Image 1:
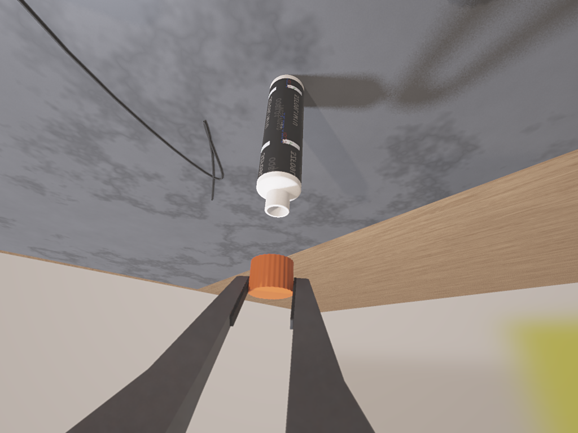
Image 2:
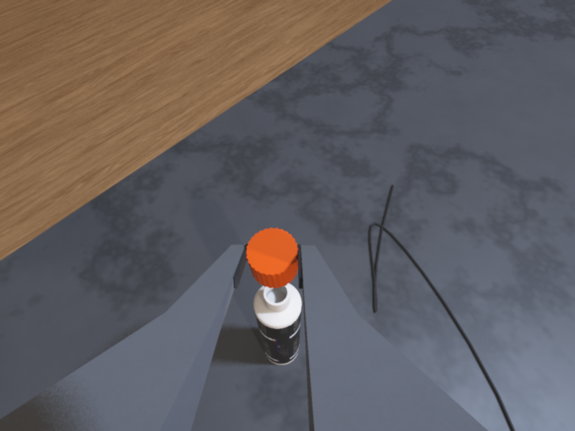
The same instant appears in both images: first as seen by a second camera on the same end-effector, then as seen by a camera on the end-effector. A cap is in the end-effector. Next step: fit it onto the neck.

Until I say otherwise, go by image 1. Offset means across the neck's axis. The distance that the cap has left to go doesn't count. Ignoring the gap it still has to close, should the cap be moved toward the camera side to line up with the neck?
Yes
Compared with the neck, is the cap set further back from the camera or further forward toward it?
Further back
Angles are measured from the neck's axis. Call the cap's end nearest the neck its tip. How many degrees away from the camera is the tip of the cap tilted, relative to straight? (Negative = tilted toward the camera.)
3°
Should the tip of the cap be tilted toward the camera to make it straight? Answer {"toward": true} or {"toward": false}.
{"toward": true}
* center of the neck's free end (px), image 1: [277, 211]
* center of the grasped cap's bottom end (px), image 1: [272, 262]
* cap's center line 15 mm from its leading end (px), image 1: [270, 292]
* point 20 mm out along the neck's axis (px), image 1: [274, 245]
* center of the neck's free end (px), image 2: [276, 292]
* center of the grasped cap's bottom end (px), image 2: [274, 265]
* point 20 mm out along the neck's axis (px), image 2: [274, 275]
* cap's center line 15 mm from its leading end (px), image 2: [271, 250]
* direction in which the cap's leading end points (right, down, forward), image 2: [0.06, 0.51, 0.86]
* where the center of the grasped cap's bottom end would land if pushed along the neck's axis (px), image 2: [277, 290]
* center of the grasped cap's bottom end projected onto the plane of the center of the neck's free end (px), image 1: [276, 212]
